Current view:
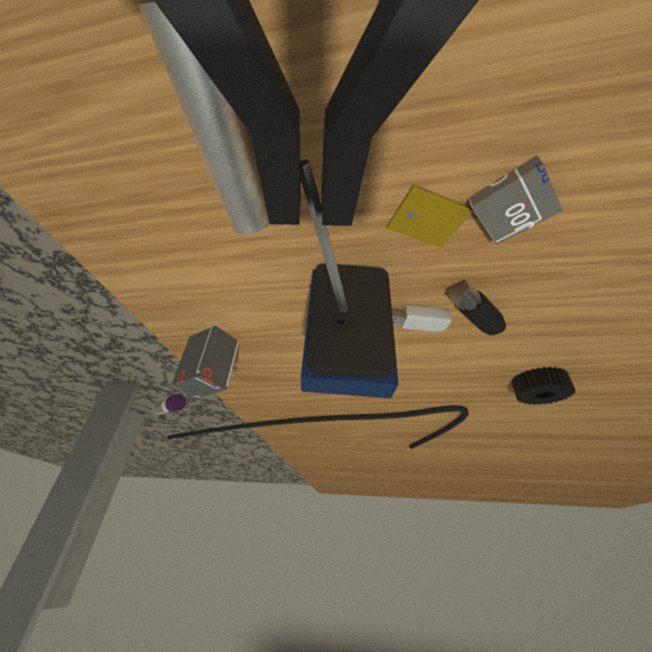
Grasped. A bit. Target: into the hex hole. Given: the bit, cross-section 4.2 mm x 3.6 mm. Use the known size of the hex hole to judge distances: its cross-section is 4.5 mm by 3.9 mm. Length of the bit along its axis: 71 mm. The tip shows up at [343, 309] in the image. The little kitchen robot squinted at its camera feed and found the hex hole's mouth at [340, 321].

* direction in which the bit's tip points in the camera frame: [0.23, 0.54, 0.81]
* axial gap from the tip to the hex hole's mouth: 10 mm
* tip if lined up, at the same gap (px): [342, 308]
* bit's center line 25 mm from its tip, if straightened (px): [350, 269]
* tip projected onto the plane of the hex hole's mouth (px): [342, 321]
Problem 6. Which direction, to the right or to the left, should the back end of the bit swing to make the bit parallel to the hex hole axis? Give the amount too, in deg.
14° right
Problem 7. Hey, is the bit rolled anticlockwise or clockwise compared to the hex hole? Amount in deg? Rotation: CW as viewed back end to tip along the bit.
Can't tell exactly from this view: probably between 25° clockwise and 9° anticlockwise. I'd look again from closer, or from another side.
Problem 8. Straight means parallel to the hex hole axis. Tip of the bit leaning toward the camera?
No
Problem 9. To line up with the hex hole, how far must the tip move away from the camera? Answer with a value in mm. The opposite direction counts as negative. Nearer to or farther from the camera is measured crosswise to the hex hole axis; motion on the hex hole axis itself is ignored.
0
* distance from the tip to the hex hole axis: 1 mm
